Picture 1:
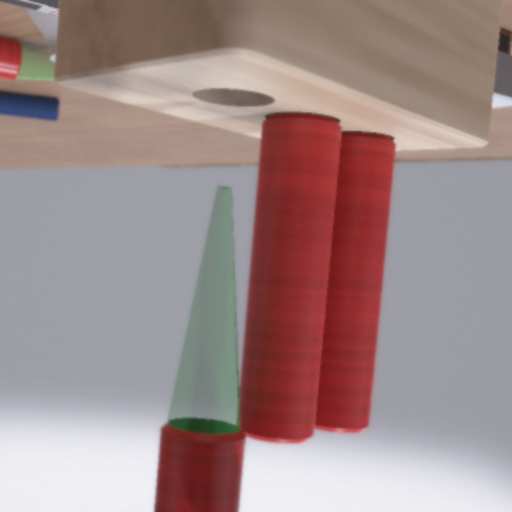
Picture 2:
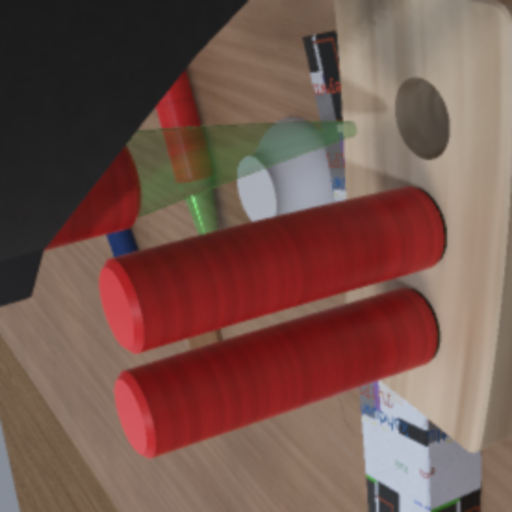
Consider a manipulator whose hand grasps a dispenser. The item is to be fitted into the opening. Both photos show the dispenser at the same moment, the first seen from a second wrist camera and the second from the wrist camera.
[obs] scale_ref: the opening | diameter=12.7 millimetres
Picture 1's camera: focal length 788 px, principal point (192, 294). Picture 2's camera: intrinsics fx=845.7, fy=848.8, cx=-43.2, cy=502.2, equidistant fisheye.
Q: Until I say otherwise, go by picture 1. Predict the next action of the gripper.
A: It's lined up and straight, so slide it straight in.
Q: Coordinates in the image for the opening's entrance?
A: (233, 97)
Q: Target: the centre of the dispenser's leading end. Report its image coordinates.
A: (224, 187)
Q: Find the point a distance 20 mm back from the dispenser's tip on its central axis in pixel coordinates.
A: (213, 317)
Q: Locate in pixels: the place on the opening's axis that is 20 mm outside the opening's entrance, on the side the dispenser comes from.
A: (222, 228)
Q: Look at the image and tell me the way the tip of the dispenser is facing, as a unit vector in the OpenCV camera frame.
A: [0.09, -1.00, -0.04]
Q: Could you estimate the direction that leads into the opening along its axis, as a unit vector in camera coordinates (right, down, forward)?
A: [0.08, -1.00, -0.04]
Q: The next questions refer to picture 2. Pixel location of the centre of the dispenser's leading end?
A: (352, 128)
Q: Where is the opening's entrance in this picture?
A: (421, 118)
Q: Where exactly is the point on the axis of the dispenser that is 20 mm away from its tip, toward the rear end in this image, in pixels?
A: (235, 150)
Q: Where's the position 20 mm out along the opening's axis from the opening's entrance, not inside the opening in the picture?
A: (318, 136)
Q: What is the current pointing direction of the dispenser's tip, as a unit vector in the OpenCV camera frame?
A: [0.95, -0.31, 0.06]
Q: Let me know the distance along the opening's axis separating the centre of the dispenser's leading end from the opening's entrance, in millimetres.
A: 14 mm
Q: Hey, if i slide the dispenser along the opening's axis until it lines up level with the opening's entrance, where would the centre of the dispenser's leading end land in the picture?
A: (421, 117)
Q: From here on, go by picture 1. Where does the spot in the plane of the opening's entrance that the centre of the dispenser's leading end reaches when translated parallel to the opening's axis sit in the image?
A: (232, 97)
